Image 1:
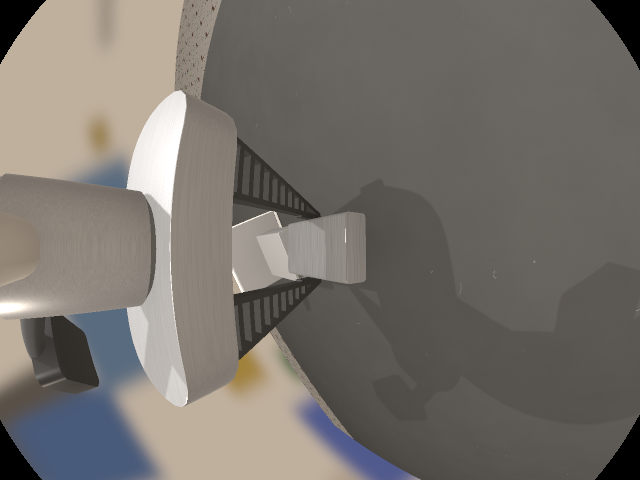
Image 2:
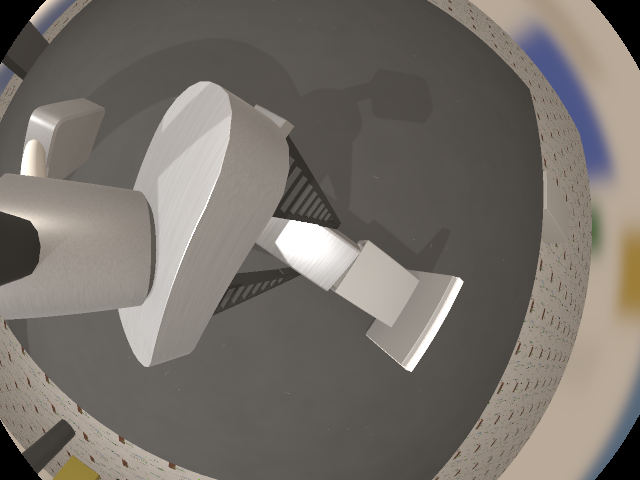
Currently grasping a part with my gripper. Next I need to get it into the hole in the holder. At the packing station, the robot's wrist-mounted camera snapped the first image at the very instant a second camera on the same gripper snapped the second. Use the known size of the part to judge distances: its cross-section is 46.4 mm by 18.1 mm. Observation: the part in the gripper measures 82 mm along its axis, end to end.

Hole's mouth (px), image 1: (298, 253)
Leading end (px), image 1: (296, 248)
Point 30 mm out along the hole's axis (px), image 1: (315, 253)
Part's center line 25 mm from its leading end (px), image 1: (310, 248)
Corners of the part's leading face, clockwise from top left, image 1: (287, 223), (304, 224), (305, 272), (288, 273)
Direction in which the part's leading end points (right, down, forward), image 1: [-0.56, 0.03, 0.83]
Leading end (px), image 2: (342, 268)
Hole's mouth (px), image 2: (347, 264)
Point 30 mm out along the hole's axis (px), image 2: (319, 244)
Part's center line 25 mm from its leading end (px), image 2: (319, 252)
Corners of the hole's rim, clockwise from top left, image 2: (358, 242), (366, 242), (335, 289), (330, 285)
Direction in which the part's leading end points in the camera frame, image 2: [0.81, 0.57, 0.14]
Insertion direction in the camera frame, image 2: [0.81, 0.57, 0.14]
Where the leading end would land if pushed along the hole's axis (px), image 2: (344, 269)
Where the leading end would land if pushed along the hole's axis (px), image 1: (295, 248)
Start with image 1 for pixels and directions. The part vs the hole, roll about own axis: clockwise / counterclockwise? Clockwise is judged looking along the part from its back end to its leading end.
Clockwise
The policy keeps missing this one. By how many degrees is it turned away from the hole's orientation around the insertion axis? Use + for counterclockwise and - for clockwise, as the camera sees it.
-24°
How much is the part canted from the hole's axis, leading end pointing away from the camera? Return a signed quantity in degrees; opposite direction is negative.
0
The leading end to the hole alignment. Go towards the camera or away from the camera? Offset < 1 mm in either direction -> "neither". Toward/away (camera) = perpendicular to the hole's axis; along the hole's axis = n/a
Away
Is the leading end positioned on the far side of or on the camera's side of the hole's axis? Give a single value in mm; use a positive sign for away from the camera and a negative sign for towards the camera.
-3.1
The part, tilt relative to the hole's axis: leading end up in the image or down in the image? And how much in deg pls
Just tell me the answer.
0°
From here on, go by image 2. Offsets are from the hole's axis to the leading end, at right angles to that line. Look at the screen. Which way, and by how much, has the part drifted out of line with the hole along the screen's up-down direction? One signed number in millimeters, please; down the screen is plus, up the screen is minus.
+5.2 mm
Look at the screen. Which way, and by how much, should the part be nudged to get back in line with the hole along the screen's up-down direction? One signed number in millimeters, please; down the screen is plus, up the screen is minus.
-5.2 mm
